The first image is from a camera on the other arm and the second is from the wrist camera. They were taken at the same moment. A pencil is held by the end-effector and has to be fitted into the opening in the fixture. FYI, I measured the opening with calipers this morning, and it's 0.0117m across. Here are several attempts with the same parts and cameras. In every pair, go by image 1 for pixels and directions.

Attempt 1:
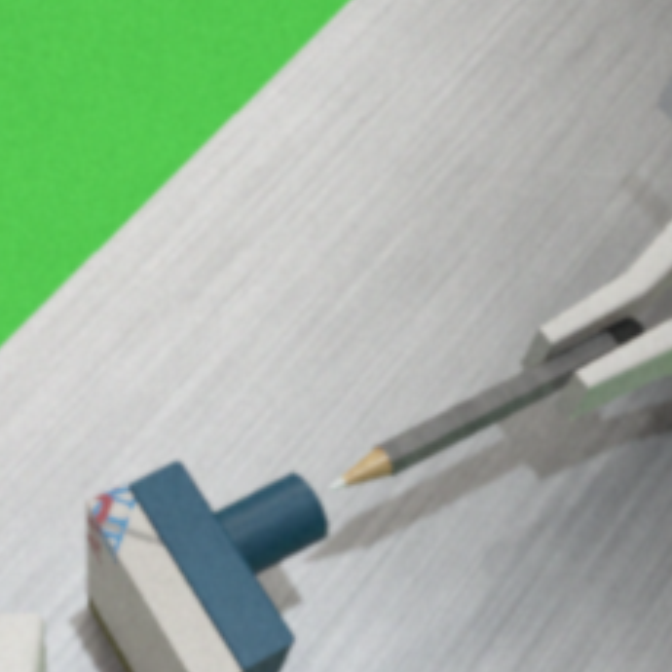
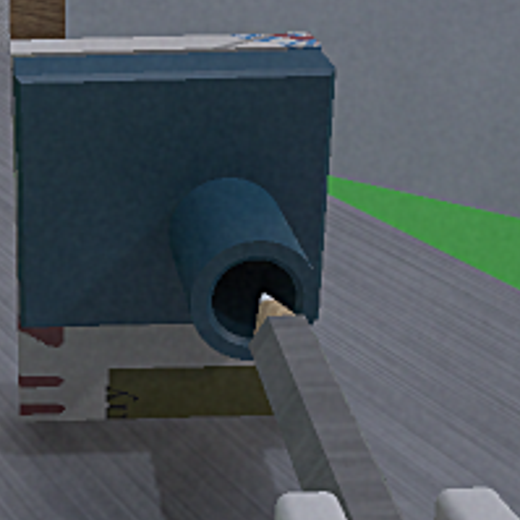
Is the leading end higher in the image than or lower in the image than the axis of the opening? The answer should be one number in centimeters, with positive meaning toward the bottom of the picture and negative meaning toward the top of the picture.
-0.11
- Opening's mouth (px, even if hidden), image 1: (307,505)

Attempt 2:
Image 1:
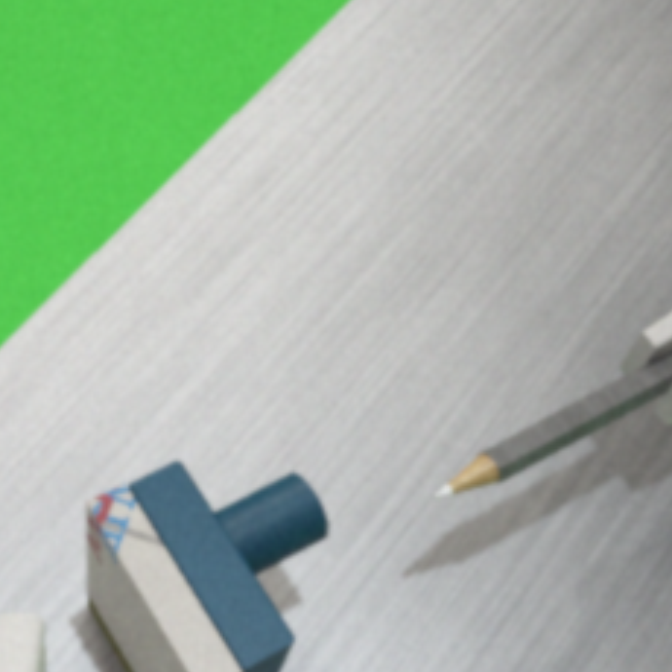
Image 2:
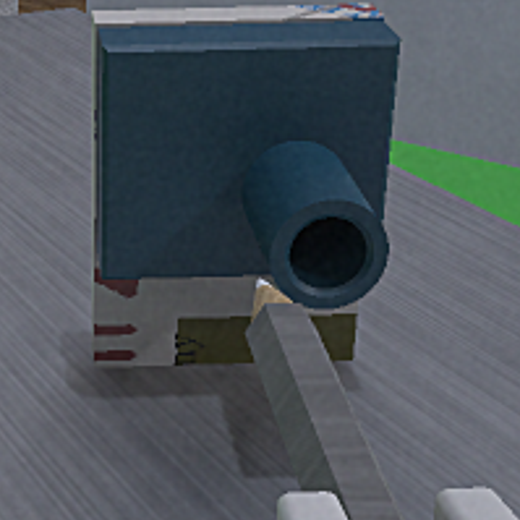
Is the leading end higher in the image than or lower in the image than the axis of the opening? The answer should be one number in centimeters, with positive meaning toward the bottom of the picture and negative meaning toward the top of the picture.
1.23
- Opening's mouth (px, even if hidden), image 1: (307,505)

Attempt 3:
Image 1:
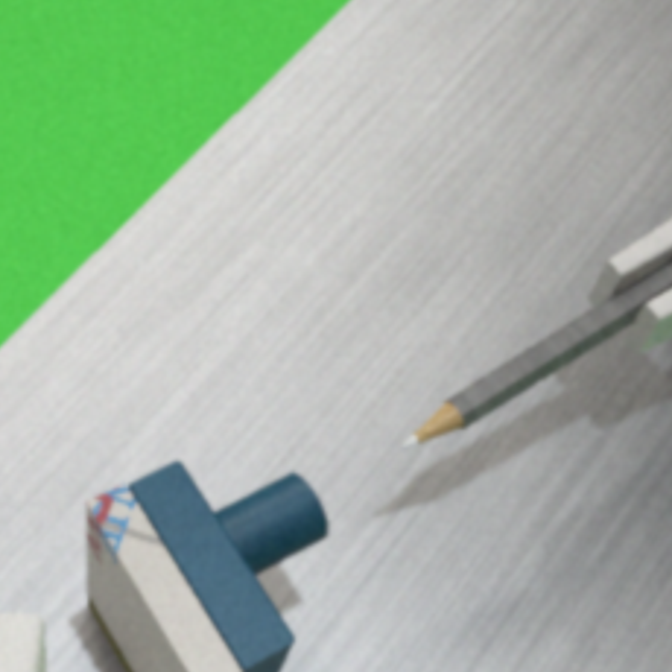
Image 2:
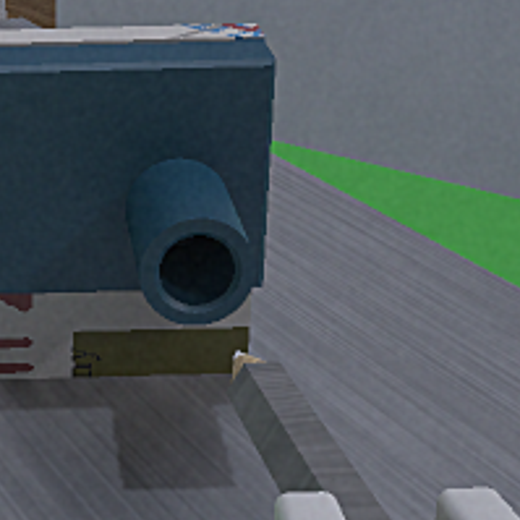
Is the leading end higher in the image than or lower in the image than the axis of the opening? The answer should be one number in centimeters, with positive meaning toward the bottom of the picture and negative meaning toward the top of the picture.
-0.18
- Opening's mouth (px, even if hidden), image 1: (307,505)

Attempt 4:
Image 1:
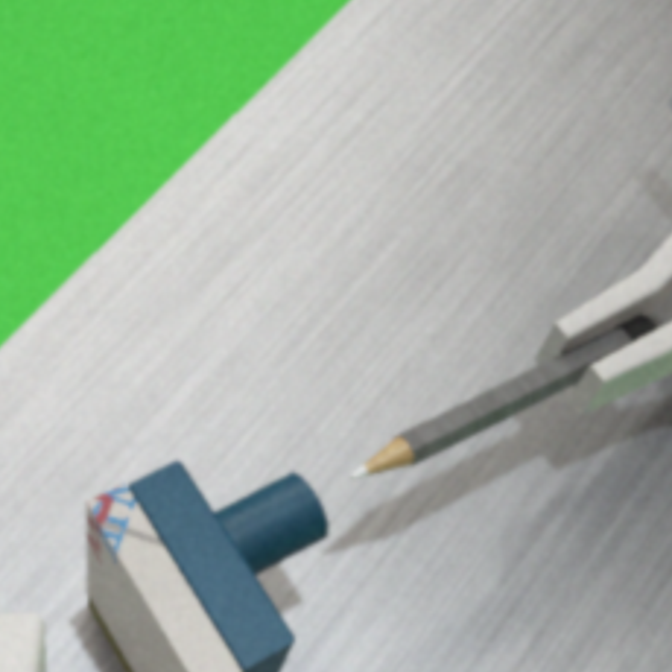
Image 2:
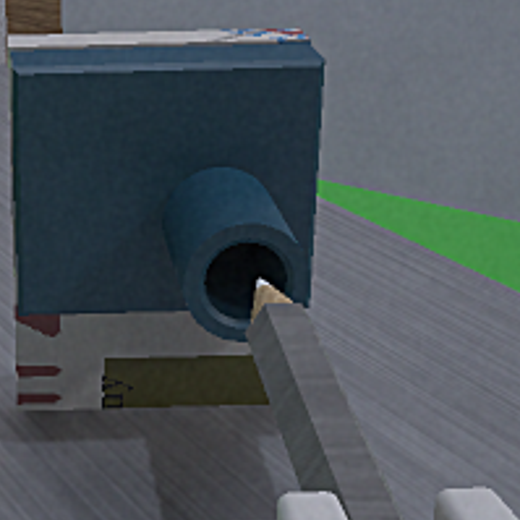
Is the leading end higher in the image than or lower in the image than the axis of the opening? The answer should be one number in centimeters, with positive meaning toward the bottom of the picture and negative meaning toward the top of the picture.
-0.12
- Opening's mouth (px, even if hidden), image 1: (307,505)
